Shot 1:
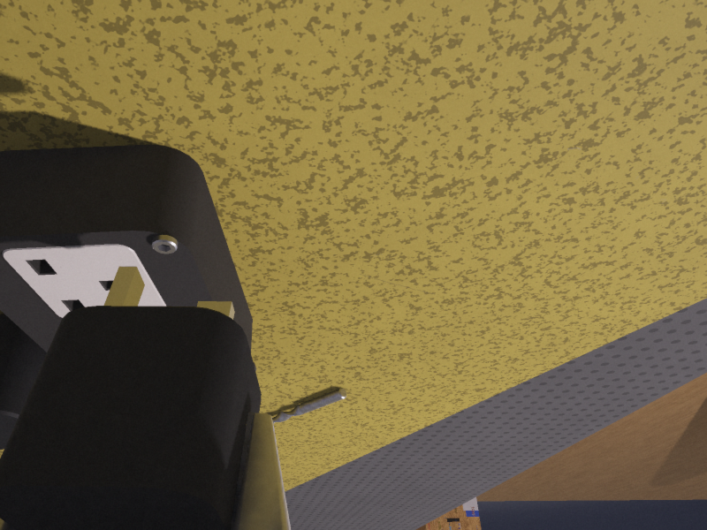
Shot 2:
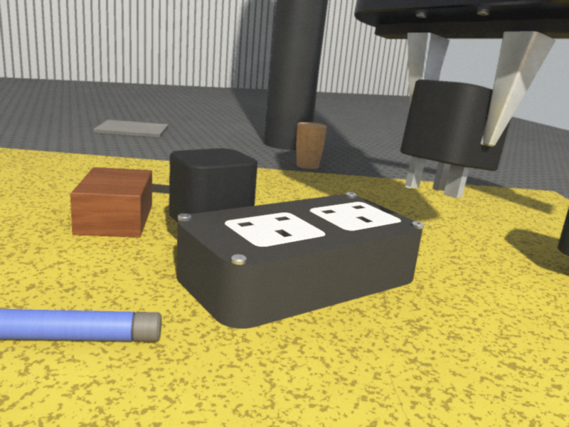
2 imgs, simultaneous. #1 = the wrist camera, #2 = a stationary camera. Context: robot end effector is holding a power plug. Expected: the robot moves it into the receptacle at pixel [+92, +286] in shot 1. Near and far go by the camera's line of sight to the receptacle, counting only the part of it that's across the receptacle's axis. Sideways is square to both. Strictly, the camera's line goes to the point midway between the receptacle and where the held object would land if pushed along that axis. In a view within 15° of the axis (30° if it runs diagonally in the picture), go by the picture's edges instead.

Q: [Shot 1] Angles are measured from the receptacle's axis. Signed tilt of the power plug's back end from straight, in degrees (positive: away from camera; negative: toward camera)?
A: -7.1°
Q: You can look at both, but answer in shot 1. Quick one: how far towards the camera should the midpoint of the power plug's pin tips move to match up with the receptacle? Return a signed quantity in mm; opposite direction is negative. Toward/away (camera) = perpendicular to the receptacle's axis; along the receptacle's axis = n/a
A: -34.6
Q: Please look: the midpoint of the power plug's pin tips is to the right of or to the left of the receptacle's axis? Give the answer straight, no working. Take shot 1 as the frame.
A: Right
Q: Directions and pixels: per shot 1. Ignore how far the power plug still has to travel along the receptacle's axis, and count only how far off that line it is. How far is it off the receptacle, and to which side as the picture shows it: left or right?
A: 23.5 mm to the right
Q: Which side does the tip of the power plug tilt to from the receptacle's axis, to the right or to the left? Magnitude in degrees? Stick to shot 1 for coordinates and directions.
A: 7.0 degrees right
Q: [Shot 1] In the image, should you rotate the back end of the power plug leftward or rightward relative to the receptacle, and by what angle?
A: Rightward, 7.0°
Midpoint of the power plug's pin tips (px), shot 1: (185, 304)
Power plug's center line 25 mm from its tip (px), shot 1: (160, 398)
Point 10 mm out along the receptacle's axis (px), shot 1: (85, 316)
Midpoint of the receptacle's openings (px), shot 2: (355, 214)
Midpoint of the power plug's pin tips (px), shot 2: (440, 193)
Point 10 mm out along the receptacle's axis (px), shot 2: (357, 197)
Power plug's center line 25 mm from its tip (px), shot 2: (452, 144)
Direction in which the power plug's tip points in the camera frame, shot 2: [-0.18, 0.97, 0.19]
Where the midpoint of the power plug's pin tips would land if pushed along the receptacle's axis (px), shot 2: (432, 231)
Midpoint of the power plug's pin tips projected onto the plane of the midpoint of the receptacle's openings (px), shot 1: (194, 234)
